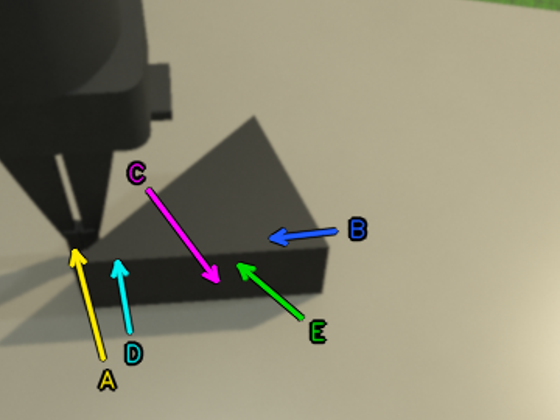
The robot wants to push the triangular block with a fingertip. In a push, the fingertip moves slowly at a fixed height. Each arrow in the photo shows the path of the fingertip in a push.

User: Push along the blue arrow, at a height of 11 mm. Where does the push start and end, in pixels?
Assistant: From (334, 231) to (272, 238)

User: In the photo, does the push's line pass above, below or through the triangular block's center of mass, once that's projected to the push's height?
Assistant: Through it

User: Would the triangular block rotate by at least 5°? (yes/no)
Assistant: no
